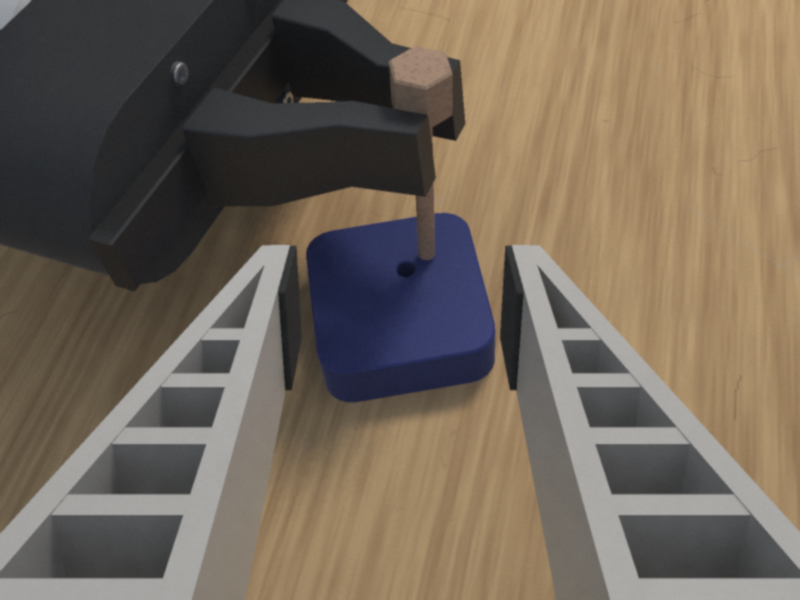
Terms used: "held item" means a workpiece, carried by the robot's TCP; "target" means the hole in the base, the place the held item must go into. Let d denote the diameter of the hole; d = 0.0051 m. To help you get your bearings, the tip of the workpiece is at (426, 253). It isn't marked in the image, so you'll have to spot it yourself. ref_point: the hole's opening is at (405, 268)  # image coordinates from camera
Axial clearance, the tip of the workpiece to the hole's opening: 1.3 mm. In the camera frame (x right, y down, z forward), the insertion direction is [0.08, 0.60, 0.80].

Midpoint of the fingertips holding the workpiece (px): (442, 128)
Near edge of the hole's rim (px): (406, 276)
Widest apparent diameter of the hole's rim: 19 px
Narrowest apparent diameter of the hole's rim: 15 px
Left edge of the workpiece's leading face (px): (418, 254)
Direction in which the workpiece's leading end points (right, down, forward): [0.04, 0.59, 0.81]
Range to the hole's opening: 24.0 cm
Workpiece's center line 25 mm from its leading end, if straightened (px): (421, 187)
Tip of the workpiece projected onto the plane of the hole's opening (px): (426, 256)
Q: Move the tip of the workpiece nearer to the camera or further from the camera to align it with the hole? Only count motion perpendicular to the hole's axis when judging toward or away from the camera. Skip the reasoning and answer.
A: Nearer
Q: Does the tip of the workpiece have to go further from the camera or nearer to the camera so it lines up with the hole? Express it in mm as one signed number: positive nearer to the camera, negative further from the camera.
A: 3.4
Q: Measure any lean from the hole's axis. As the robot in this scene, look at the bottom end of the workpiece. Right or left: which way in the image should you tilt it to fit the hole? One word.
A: right
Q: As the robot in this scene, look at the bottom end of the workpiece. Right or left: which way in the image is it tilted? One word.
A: left
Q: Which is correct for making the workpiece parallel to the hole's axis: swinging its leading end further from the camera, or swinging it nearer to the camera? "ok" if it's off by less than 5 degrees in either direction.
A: ok
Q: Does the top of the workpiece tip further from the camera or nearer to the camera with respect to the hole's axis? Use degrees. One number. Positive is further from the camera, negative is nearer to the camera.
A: -1.1
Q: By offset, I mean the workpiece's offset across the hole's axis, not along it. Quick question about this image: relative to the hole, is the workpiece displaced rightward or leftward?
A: It's displaced rightward.
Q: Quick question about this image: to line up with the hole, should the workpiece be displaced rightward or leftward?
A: It should be displaced leftward.
